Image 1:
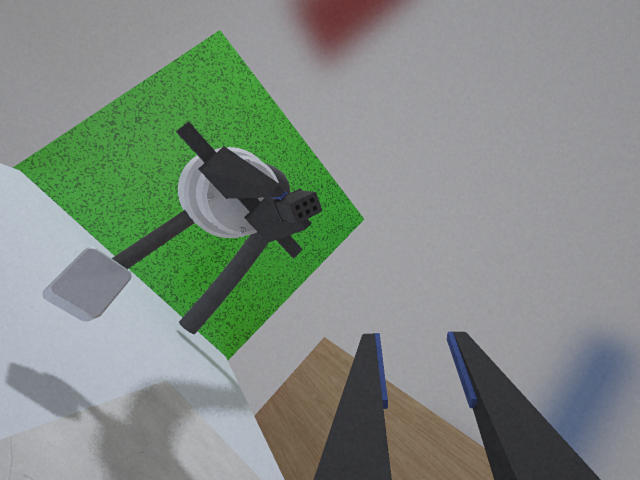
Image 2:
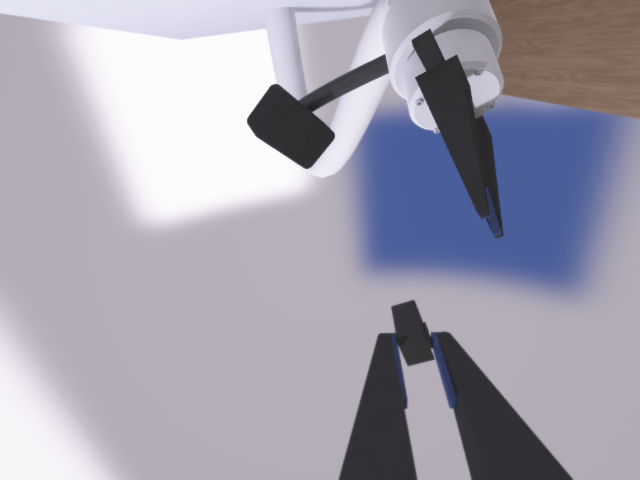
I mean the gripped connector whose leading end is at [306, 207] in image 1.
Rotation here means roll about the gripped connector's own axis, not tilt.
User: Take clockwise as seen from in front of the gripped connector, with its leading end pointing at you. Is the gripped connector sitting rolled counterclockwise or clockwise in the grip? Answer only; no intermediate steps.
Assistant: clockwise
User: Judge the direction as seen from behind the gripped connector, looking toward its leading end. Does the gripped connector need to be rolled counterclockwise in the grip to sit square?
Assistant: no
